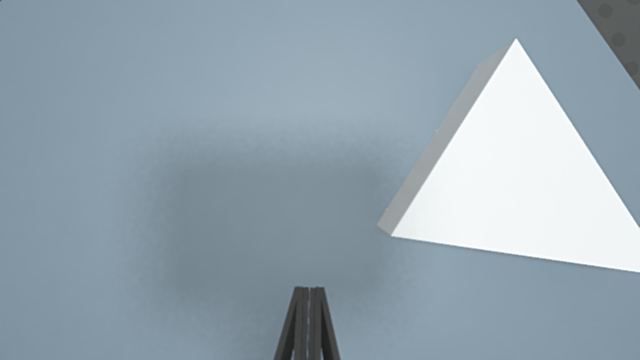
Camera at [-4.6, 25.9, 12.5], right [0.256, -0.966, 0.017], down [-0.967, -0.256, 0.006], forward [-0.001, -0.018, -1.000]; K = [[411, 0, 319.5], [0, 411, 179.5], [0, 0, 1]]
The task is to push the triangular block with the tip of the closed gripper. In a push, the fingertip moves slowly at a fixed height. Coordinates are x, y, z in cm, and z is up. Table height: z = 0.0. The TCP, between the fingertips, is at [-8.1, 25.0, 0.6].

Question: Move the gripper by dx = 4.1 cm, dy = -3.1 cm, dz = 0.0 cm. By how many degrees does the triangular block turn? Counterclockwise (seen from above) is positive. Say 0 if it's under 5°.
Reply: -27
